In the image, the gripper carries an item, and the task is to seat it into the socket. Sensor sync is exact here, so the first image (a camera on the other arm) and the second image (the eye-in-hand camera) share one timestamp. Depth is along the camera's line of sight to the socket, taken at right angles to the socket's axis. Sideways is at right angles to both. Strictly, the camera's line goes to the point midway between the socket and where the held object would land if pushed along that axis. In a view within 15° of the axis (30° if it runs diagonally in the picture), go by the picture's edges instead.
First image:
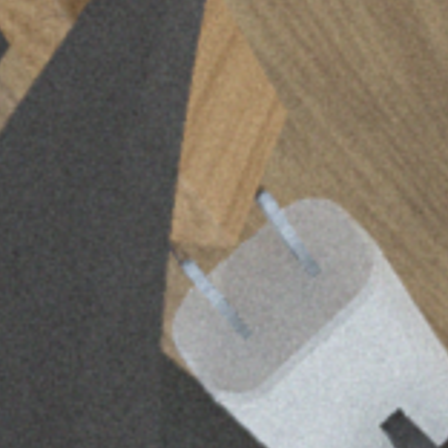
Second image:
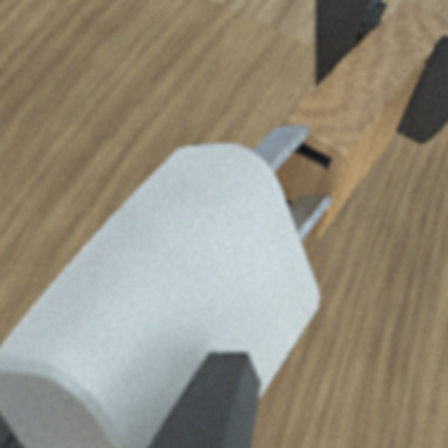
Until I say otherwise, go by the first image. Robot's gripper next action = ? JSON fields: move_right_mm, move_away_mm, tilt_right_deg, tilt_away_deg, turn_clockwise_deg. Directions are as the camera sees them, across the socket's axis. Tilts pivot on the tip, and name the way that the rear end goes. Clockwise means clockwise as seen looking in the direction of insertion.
{"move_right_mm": 4.0, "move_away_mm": 2.8, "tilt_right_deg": 1, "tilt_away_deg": -2, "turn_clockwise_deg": 35}
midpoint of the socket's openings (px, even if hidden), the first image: [222, 174]
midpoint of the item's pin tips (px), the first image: [212, 214]
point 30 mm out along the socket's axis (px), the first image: [318, 301]
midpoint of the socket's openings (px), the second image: [301, 182]
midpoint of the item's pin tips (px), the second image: [304, 164]
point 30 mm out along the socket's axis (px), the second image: [211, 305]
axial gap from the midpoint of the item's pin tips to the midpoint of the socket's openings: 0.0012 m
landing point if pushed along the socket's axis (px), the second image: [307, 159]
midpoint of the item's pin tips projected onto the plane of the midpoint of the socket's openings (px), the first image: [208, 208]
